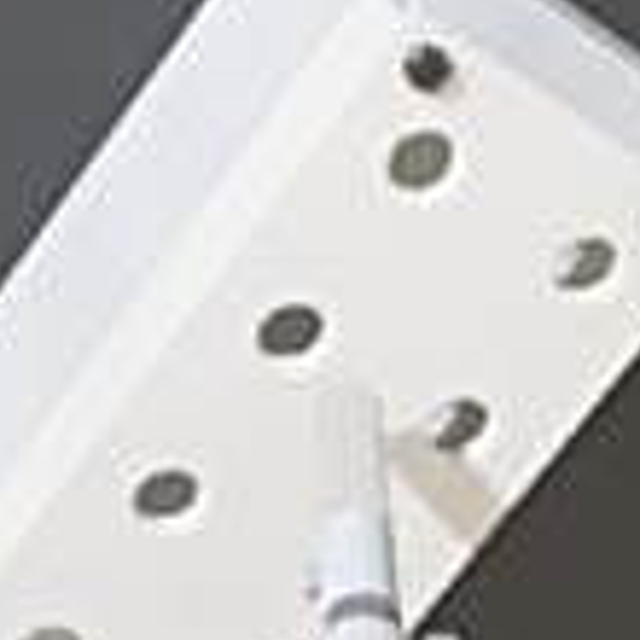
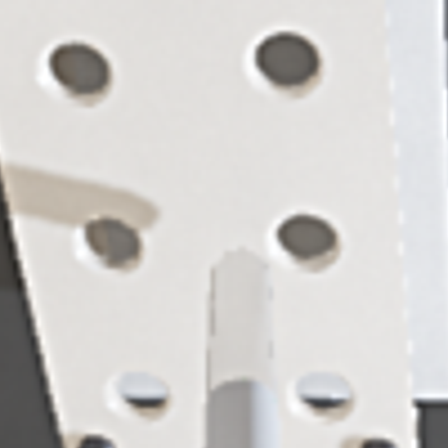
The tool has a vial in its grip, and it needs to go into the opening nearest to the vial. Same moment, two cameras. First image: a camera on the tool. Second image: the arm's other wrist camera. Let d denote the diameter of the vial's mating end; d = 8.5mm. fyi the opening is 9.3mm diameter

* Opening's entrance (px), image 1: (294, 338)
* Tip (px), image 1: (347, 406)
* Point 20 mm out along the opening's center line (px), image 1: (319, 419)
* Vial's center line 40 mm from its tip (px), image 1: (360, 604)
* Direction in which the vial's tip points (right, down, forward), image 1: [-0.06, -0.36, 0.93]
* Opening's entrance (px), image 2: (304, 243)
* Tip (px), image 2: (241, 273)
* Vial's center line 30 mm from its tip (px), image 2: (241, 414)
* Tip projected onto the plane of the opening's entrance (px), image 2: (248, 236)
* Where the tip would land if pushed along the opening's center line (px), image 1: (335, 372)
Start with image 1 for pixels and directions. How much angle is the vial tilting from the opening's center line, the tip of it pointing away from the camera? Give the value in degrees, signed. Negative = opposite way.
3
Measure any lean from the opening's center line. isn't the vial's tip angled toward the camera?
no
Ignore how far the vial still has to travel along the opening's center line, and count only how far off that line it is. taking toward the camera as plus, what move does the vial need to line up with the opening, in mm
+7.1 mm
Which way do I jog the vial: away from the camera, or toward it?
toward
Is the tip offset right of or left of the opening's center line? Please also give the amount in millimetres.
Right, 3.8 mm
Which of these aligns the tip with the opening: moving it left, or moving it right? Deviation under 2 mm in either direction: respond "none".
Left
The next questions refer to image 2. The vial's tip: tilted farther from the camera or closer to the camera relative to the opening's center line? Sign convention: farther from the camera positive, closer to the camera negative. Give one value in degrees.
6
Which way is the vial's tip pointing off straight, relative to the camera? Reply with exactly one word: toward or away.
away
